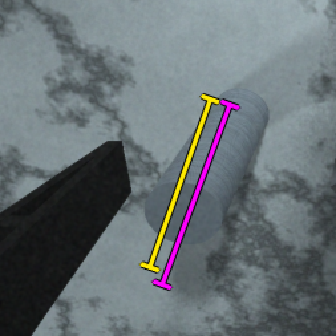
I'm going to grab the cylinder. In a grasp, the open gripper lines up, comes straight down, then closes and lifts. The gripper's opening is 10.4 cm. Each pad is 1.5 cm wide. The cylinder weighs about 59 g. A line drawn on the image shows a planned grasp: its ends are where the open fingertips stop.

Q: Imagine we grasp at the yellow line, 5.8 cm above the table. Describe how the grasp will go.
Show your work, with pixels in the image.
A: Open fingertips: (149, 267) and (210, 99)
Way in: clear.
The fingers overlap it by 1.8 cm from their tips.
Width at the pads: 3.4 cm
Once gripped, the pads press on it about 5° from head-on.
Weight: about 59 g
Center of mass: (217, 155), 0.9 cm horizontally from the middle of where it's gripped
The pads can hold that.
Answer: It's held firmly, and lifts cleanly.
